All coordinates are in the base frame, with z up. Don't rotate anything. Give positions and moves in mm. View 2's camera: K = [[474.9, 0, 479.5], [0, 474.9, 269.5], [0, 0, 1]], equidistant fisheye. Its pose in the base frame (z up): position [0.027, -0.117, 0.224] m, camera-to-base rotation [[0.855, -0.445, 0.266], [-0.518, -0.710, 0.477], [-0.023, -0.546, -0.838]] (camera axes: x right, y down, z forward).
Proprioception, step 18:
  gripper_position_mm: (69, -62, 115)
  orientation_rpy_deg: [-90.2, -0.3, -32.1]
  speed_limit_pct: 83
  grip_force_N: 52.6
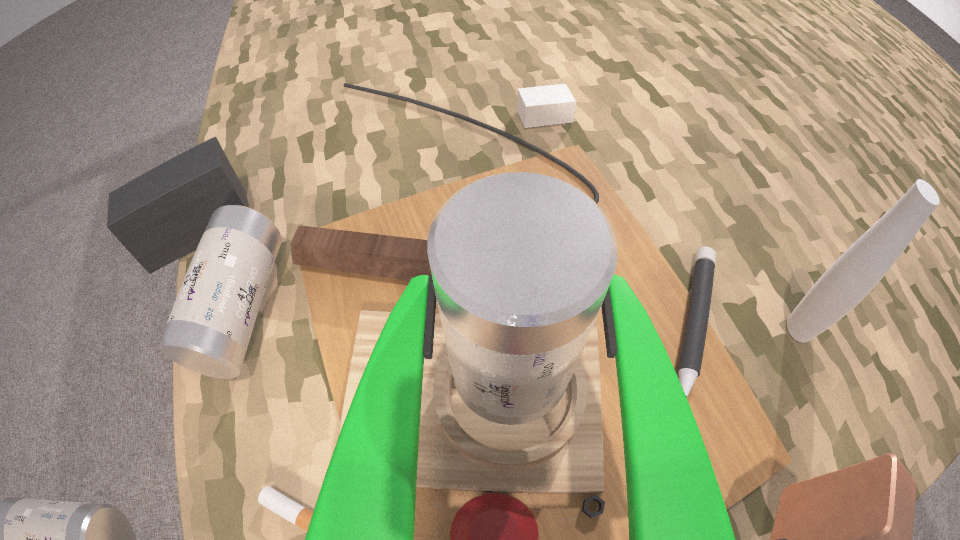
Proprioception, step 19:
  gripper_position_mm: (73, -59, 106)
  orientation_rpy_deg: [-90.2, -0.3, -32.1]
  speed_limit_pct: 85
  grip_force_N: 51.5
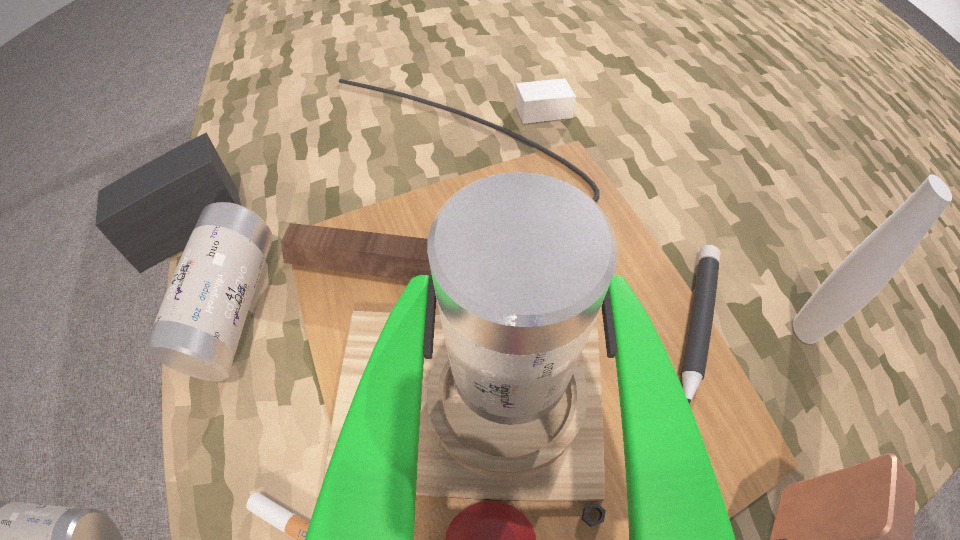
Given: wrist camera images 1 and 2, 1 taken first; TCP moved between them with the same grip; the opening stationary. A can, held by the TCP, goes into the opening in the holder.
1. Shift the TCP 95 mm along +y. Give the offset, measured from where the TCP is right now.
(0, 95, 0)
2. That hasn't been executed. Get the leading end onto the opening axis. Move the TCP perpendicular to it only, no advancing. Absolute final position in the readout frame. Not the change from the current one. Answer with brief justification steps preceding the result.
Now at (73, -59, 106)
Move by (-4, -4, 0)
x: 73 - 4 = 69
y: -59 - 4 = -63
z: 106 + 0 = 106
Answer: (69, -63, 106)
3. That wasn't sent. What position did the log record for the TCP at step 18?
(69, -62, 115)
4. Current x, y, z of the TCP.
(73, -59, 106)
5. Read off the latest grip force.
51.5 N
